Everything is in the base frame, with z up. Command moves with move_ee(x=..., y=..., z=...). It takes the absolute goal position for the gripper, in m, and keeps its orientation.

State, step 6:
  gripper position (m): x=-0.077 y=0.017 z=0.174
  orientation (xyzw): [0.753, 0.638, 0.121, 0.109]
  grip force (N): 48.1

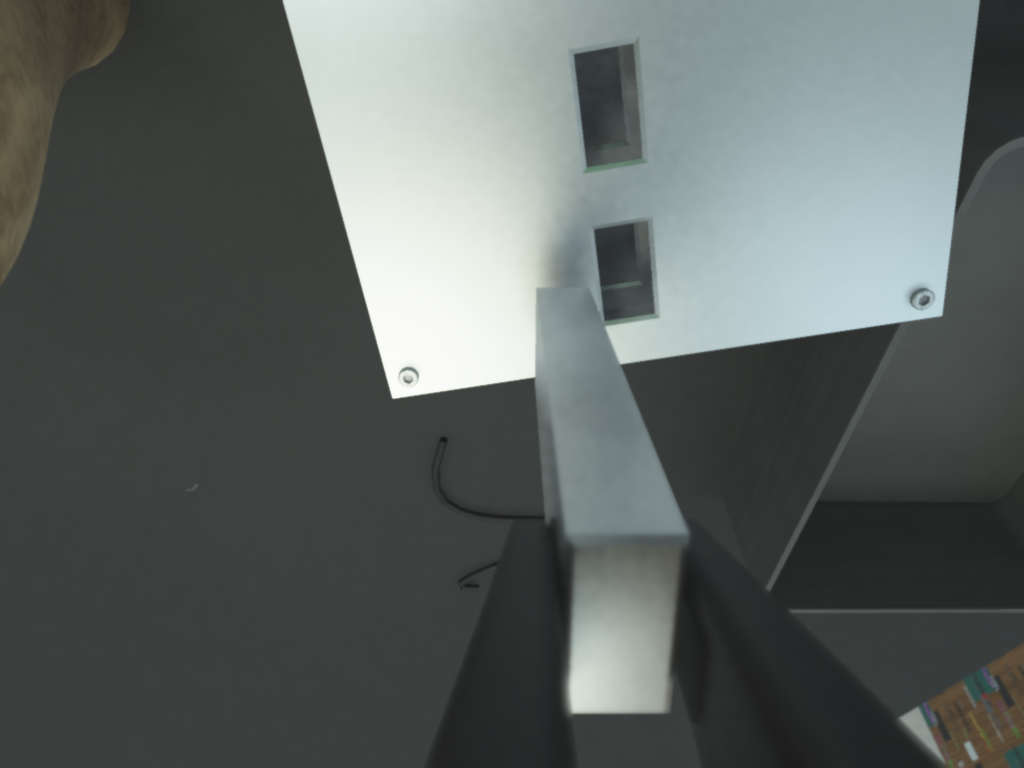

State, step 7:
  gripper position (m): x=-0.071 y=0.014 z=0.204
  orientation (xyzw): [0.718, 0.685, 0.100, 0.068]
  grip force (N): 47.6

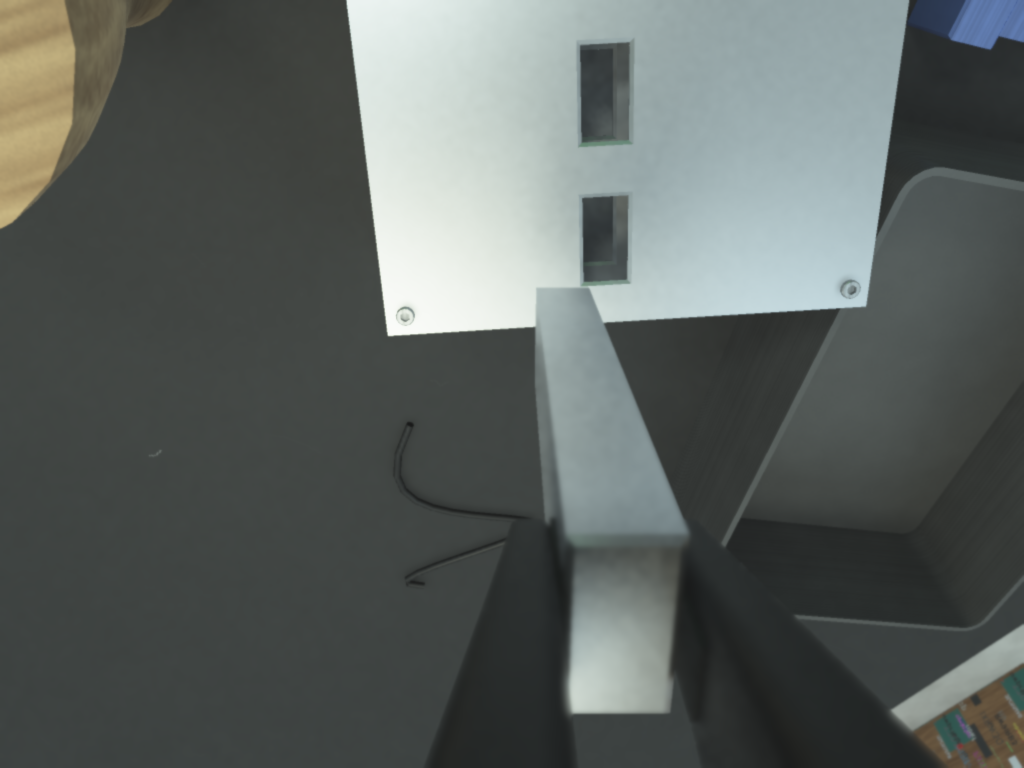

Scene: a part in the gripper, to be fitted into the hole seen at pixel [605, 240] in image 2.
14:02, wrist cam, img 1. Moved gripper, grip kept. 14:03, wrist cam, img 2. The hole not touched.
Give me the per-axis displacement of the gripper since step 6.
x=0.006 y=-0.003 z=0.030

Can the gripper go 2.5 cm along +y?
move_ee(x=-0.071, y=0.039, z=0.204)
